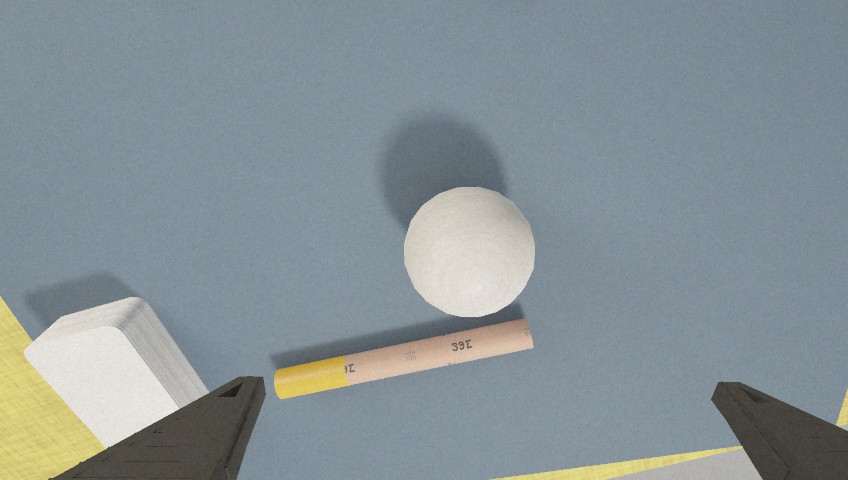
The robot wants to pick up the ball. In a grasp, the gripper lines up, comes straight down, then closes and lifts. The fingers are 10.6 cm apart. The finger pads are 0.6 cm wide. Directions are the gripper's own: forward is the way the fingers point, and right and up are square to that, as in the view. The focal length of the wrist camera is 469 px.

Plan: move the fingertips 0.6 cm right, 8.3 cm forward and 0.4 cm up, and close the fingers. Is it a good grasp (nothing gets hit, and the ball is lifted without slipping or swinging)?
No

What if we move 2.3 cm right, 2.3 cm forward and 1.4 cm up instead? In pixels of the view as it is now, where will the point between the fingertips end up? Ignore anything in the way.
(570, 285)

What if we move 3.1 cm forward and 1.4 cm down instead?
(473, 349)

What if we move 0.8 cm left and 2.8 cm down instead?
(450, 467)

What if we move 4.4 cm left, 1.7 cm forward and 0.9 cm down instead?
(320, 363)

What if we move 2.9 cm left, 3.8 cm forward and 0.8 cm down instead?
(379, 315)

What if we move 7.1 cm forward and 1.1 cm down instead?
(461, 272)
